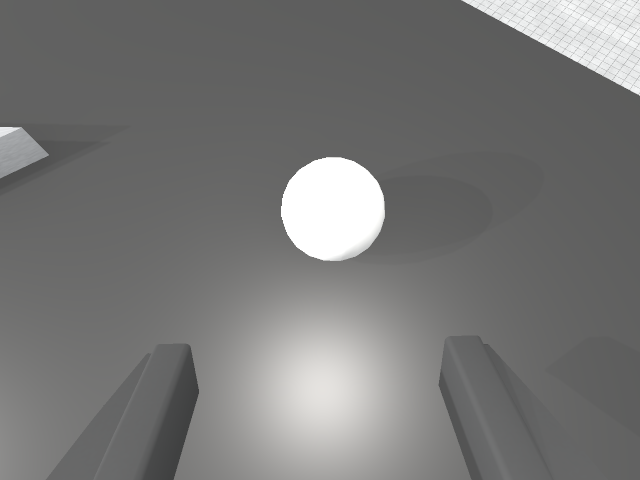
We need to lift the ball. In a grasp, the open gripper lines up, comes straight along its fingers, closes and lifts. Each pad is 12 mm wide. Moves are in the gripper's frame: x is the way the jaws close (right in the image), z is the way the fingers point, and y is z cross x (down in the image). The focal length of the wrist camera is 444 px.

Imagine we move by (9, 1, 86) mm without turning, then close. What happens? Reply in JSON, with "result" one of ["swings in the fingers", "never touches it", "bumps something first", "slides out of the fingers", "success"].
{"result": "success"}

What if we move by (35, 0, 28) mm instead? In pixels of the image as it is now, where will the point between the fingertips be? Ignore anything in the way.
(442, 292)

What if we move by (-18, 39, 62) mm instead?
(271, 330)

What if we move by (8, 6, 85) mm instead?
(335, 226)

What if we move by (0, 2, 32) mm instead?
(316, 293)

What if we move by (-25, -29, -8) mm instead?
(172, 274)

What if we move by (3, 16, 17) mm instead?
(329, 363)

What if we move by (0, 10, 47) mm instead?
(316, 289)
